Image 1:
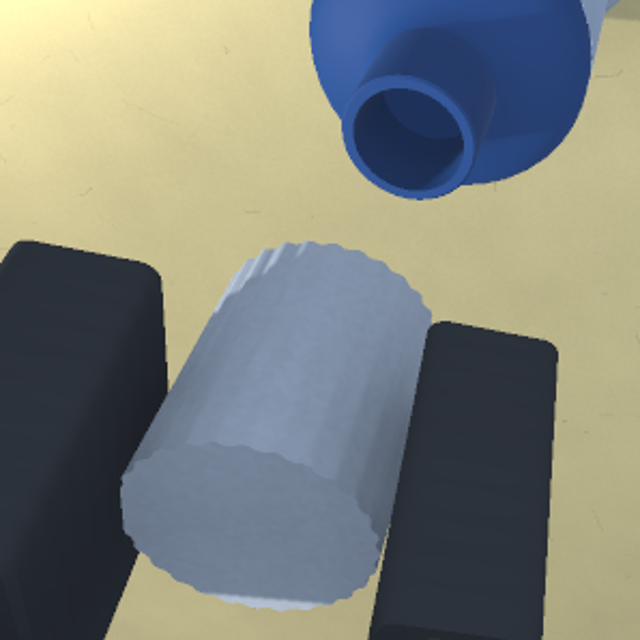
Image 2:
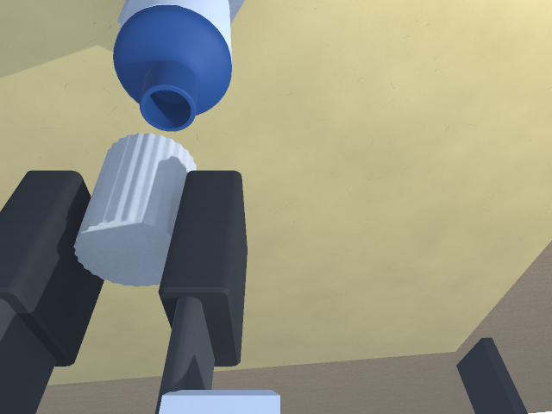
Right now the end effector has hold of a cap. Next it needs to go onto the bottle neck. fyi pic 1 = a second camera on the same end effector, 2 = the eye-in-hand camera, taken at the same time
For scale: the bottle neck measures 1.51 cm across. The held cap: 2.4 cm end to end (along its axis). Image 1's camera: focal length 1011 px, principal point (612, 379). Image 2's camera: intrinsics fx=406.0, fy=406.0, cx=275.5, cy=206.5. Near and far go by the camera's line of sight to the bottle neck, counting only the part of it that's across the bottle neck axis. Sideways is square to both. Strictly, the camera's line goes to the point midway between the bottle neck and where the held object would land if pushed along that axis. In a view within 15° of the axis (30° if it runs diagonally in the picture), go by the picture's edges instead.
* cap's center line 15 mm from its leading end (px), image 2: (140, 219)
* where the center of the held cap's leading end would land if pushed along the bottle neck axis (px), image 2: (164, 96)
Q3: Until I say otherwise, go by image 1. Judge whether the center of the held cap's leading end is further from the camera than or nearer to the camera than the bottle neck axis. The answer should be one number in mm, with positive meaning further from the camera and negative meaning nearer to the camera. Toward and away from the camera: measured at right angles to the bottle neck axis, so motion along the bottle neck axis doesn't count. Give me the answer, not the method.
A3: 4.0
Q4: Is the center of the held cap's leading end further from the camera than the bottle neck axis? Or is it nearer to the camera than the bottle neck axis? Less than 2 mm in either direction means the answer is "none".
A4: further
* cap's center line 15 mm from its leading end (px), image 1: (284, 447)
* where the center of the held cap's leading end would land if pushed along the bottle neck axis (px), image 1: (405, 174)
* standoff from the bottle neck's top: 28.6 mm
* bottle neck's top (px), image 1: (408, 141)
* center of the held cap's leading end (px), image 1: (332, 329)
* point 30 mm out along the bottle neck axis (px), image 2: (156, 186)
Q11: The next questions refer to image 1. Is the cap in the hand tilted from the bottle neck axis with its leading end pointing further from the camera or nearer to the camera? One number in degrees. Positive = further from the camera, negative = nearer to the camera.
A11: -1
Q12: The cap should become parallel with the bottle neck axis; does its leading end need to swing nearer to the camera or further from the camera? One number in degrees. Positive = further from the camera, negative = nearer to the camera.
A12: 1
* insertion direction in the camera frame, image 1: [0.08, -0.65, 0.76]
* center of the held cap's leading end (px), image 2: (152, 169)
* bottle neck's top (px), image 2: (168, 109)
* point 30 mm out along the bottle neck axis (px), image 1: (329, 301)
